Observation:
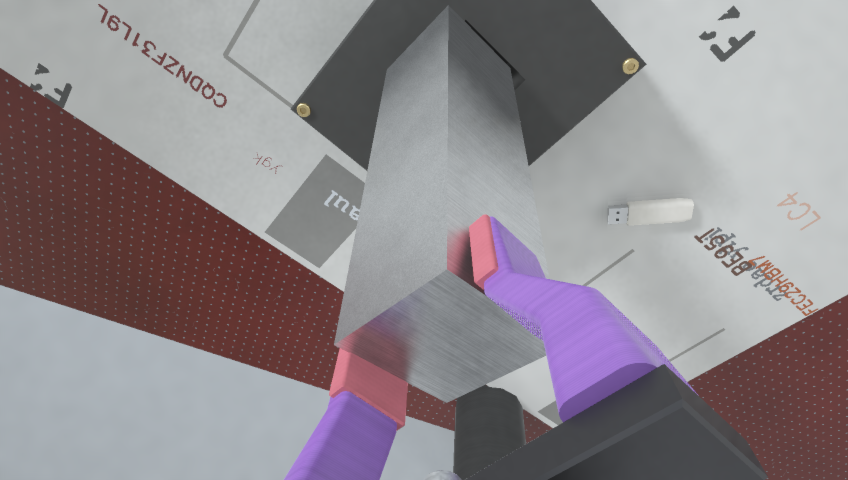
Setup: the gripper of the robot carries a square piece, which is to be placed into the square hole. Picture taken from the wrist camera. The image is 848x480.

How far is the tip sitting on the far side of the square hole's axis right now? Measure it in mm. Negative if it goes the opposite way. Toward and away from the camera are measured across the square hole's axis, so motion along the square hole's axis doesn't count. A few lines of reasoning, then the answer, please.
Tip at (448, 68), square hole at (466, 81)
Gap along the axis ≈ 14.0 mm
Pushed straight in, it lands at (449, 60)
Its miss has a component of 19.8 px towards the camera
Scale that way ≈ 2.14 px/mm
Offset = 19.8 / 2.14 = 9.3 mm
Answer: -9.3
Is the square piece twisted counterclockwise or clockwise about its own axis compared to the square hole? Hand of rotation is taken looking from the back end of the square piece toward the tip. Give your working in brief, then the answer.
Across its tip, its midline runs from (416, 38) to (477, 96)
Matched to the square hole, that would run from (415, 40) to (478, 95)
So it's rolled about 2° clockwise
Answer: clockwise
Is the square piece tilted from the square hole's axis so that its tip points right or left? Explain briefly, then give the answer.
Tip at (448, 68)
50 mm back along its center line: (447, 129)
If it were straight, that would be at (442, 107)
The difference has a component of 7.0 px right
At about 2.7 px/mm, that's 7.0 / 2.7 = 2.6 mm
Its back end leans asin(2.6 / 50) = 3° that way, so its tip points left
Answer: left
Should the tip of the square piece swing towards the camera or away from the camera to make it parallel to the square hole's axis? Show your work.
If it were straight, the square piece would be seen about 16° from end-on
It's seen about 26° from end-on
Its back end leans 26 - 16 = 10° away from the camera, so its tip points towards the camera
Answer: away
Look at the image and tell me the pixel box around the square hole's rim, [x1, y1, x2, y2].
[408, 19, 525, 136]
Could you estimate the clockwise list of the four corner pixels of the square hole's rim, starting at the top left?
(465, 19), (525, 79), (467, 136), (408, 83)
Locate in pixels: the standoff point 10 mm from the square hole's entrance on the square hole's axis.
(466, 88)
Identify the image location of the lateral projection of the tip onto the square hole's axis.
(466, 90)
